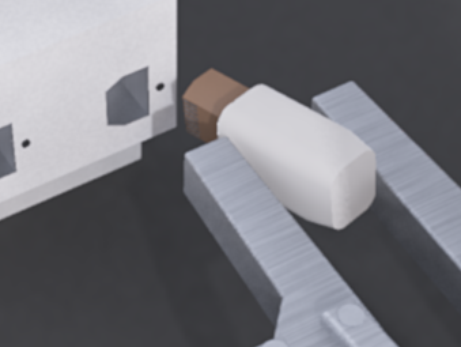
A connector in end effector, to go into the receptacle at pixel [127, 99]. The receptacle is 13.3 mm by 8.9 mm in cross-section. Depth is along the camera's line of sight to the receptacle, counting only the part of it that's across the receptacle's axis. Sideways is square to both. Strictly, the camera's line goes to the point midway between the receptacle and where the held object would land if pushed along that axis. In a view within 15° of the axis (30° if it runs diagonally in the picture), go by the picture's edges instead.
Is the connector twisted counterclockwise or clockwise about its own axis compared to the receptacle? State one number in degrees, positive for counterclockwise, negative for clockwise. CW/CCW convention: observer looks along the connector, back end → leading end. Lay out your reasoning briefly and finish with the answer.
Across its leading end, its midline runs from x=183, y=113 to x=213, y=92
Matched to the receptacle, that would run from x=183, y=113 to x=213, y=92
So it's rolled about 0°
Answer: 0
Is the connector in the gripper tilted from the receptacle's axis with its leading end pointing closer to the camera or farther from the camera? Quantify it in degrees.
1 deg farther
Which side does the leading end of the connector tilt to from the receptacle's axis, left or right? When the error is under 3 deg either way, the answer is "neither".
left
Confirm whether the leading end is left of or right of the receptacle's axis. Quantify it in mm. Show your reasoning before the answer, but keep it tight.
Leading end at x=198, y=103, receptacle at x=127, y=99
Gap along the axis ≈ 7.7 mm
Pushed straight in, it lands at x=178, y=79
Its miss has a component of 52.4 px right
Scale that way ≈ 5.07 px/mm
Offset = 52.4 / 5.07 = 10.3 mm
Answer: 10.3 mm right
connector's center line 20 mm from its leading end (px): x=274, y=145
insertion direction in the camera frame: [-0.45, -0.63, 0.64]
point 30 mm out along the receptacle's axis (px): x=207, y=200
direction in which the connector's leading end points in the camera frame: [-0.64, -0.40, 0.65]
